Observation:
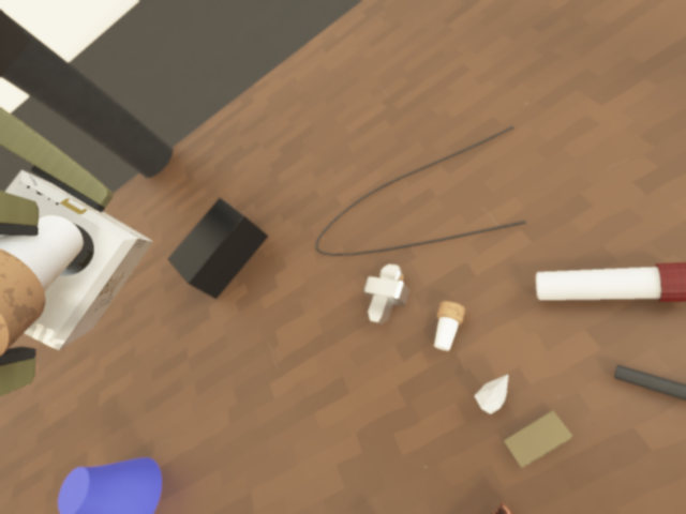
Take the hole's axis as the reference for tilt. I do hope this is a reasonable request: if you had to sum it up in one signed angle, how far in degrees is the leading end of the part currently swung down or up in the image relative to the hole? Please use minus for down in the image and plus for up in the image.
+28°
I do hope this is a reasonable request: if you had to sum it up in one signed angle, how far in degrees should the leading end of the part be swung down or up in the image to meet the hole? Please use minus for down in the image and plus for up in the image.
-28°
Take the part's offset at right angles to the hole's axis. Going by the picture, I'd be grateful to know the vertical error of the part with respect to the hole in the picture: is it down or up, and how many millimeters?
Up, 2.7 mm
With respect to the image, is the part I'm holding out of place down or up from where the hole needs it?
up
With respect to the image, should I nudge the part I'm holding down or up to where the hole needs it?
down
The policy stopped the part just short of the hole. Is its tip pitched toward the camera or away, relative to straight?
Its tip is pitched toward the camera.
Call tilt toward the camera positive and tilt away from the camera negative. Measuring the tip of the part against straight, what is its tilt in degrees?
+13°
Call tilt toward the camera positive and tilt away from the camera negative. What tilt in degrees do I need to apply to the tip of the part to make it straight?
-13°
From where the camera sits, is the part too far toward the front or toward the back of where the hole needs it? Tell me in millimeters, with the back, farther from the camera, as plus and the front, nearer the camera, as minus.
-1.9 mm
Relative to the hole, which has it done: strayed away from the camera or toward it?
toward
